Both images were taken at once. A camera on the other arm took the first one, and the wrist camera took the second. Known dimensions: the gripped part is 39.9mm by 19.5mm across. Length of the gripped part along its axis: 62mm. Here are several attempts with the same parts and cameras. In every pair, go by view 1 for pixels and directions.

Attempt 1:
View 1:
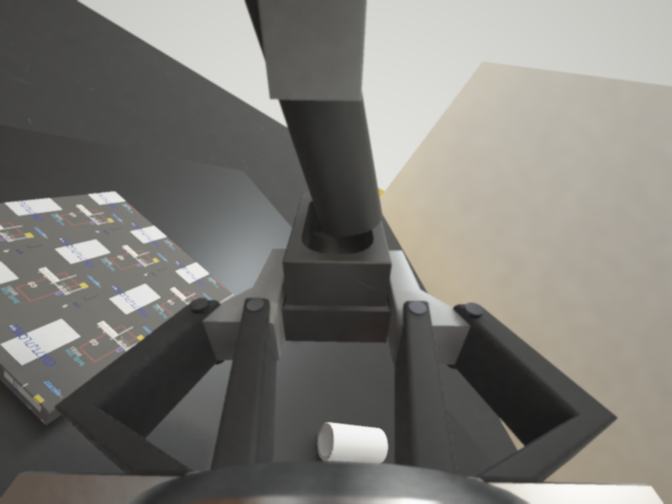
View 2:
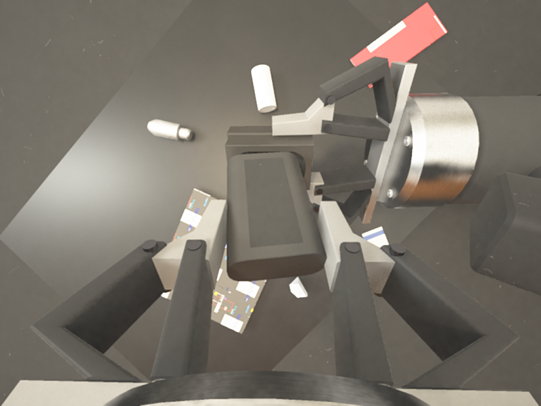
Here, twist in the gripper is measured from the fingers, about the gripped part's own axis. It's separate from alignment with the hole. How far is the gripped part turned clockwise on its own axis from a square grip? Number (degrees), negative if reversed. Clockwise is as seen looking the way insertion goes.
1
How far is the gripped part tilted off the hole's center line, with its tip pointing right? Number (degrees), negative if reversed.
14
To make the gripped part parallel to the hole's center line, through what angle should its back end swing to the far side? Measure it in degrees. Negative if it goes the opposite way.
8
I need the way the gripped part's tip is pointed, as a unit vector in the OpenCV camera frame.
[0.24, 0.73, 0.64]

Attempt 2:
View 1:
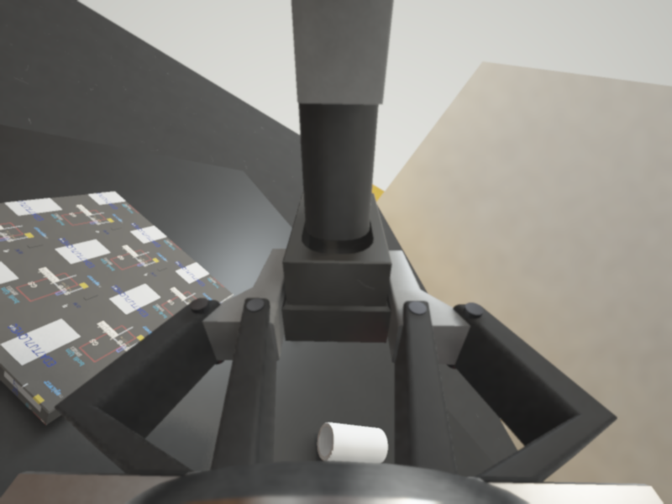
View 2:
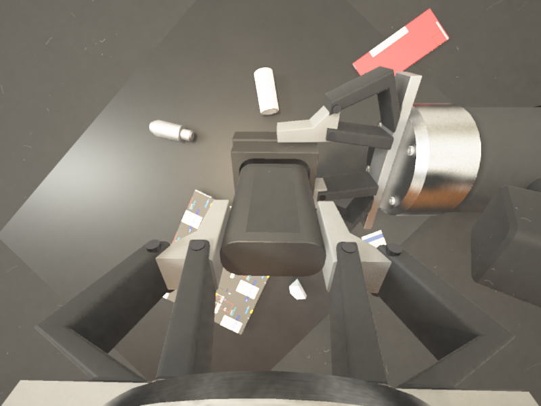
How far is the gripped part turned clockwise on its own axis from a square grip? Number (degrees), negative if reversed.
0
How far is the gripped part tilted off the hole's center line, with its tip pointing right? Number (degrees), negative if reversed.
0
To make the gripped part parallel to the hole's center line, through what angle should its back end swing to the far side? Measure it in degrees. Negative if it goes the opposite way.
0
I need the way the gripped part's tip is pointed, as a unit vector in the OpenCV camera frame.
[0.00, 0.84, 0.55]

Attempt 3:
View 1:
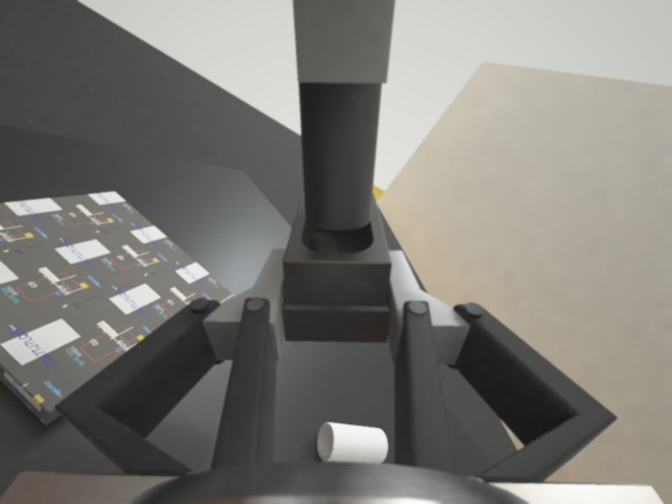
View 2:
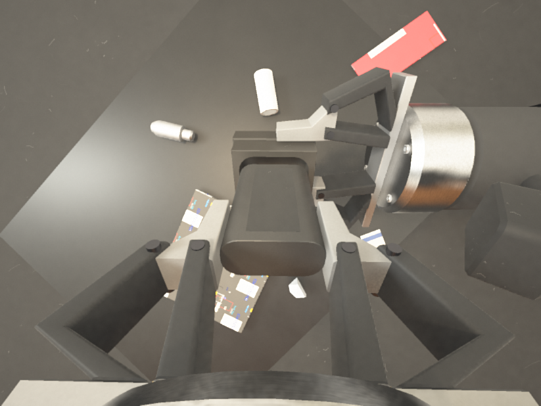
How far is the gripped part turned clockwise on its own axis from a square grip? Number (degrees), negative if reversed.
0
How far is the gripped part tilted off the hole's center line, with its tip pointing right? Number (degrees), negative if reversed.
0
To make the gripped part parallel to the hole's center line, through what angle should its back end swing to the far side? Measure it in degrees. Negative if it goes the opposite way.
0
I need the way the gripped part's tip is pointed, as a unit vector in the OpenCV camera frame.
[-0.01, 0.84, 0.55]

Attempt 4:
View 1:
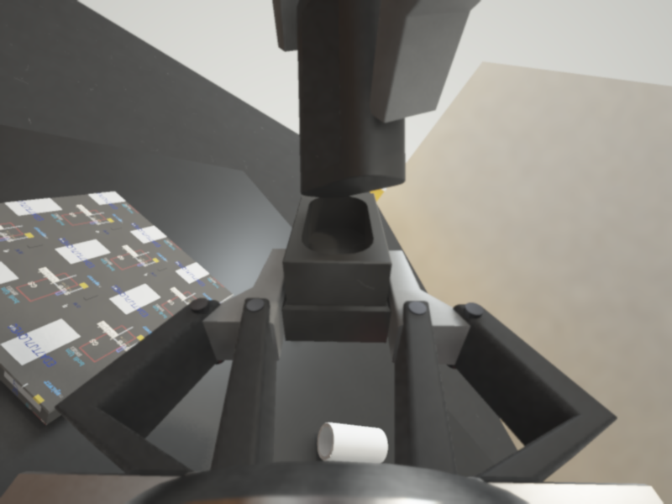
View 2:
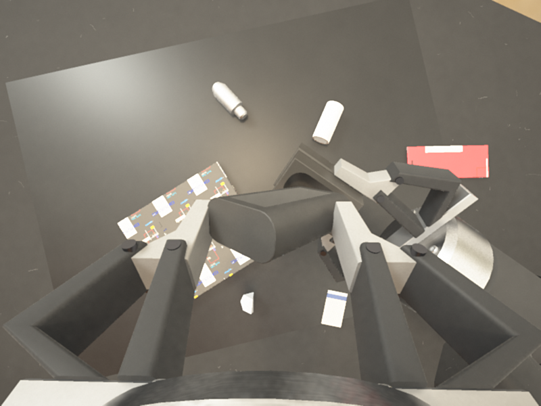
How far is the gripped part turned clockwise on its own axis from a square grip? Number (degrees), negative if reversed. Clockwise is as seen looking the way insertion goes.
4
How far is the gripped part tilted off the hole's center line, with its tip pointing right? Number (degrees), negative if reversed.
2
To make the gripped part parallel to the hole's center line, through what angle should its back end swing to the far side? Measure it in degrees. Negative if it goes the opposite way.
-31
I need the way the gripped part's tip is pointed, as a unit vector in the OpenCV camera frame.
[0.02, 1.00, 0.04]

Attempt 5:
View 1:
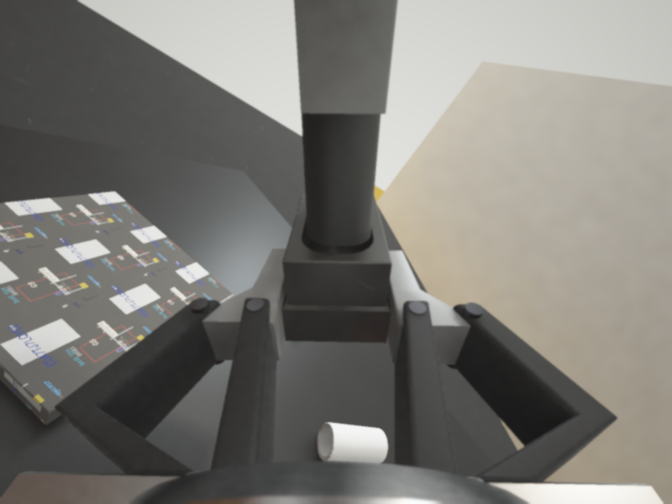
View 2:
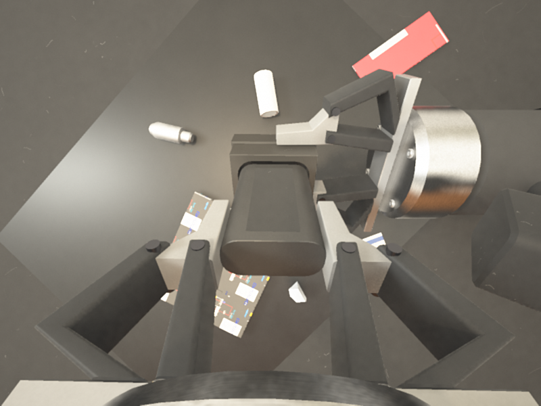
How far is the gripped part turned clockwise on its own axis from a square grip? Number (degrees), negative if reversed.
0
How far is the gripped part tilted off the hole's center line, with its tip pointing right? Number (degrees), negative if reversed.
0
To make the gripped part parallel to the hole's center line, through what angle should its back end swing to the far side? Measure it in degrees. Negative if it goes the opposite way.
0
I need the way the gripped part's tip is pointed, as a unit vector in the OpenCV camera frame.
[-0.01, 0.83, 0.55]

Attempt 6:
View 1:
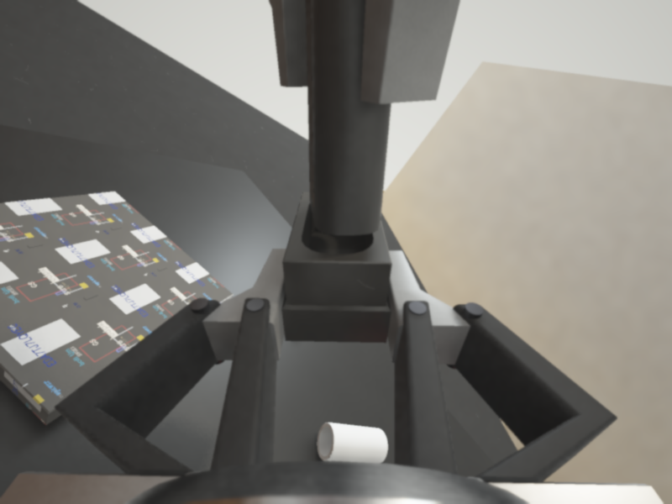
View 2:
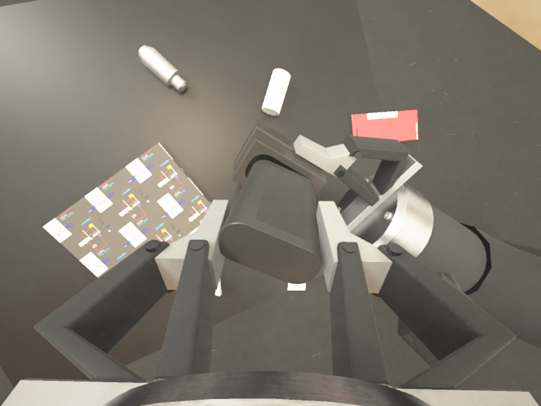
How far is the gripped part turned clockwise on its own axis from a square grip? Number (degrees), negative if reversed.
23
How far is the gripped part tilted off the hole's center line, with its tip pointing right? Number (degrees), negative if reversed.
0
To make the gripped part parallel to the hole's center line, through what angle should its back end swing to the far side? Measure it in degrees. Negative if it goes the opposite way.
-7
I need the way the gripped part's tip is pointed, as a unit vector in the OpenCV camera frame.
[-0.02, 0.90, 0.44]
